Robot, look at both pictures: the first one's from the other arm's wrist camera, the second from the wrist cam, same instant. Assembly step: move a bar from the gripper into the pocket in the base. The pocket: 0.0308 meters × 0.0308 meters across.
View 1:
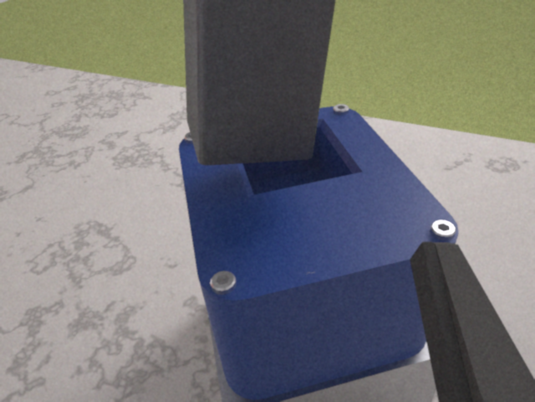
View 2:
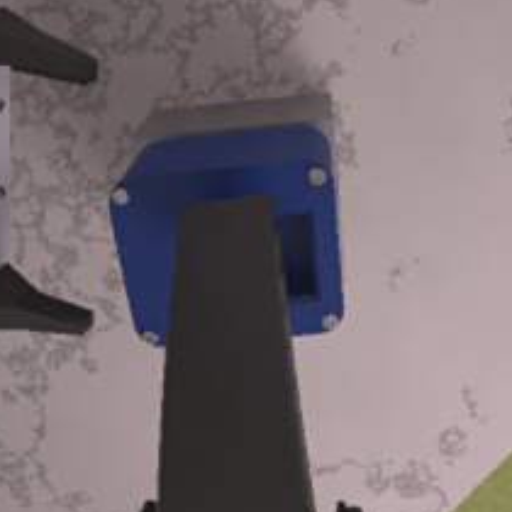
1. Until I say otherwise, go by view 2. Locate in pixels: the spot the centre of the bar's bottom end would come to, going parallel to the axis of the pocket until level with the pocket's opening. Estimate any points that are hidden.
(236, 224)

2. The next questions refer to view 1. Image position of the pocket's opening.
(289, 152)

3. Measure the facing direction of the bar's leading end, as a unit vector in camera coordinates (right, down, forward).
[-0.08, 0.83, 0.55]

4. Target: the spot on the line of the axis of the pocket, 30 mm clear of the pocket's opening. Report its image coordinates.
(285, 61)

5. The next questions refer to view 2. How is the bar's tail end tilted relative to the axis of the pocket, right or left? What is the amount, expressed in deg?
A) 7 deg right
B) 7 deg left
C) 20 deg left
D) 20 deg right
A

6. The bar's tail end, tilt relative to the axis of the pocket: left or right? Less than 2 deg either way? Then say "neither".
right

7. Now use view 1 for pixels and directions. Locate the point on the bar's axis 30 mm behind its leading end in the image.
(252, 22)

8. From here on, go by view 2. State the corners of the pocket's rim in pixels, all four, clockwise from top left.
(217, 224), (307, 215), (315, 296), (230, 304)

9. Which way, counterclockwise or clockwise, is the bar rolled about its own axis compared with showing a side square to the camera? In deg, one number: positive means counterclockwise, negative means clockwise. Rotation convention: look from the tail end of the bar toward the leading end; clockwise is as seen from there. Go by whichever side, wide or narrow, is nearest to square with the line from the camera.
9

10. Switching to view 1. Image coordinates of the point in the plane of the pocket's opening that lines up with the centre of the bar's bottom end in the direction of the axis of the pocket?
(250, 177)

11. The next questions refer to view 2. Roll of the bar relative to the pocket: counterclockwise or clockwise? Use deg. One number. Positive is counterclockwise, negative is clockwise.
1

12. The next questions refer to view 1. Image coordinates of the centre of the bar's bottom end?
(246, 137)

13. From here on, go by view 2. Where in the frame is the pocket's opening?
(267, 261)

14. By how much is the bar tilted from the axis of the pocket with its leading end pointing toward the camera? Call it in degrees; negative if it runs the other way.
8

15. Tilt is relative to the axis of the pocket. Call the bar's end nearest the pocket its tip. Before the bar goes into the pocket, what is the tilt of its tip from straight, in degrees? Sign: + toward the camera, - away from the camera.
+8°

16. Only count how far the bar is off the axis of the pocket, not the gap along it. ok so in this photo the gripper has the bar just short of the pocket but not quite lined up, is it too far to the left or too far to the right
too far to the left

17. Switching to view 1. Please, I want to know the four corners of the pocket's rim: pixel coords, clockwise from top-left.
(234, 138), (319, 122), (353, 169), (253, 190)

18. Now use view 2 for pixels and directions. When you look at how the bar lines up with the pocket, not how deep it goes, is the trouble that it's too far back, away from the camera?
No

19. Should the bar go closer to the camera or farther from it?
Farther

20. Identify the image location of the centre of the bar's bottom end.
(232, 240)

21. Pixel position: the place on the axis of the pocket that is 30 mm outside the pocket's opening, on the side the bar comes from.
(262, 301)

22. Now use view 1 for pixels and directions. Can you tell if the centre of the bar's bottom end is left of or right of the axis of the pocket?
left

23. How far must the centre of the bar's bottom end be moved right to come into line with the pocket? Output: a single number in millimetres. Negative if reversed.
12.7
